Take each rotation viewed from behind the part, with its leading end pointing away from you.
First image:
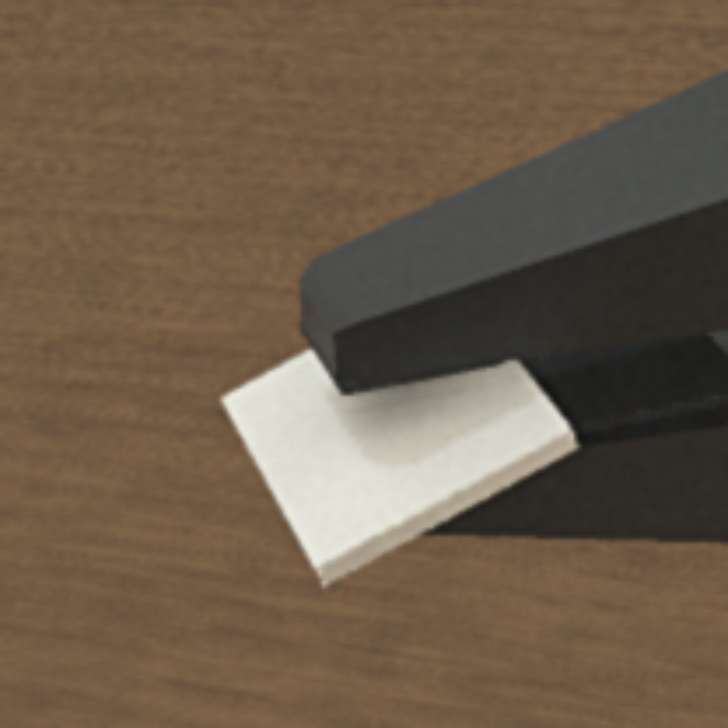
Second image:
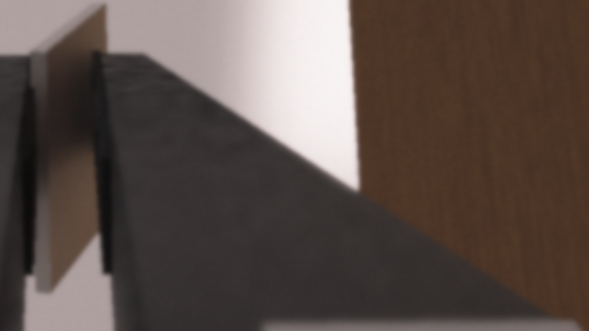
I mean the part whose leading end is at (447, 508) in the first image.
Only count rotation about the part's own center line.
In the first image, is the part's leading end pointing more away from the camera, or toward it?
Toward

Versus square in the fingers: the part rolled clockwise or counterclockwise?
Clockwise
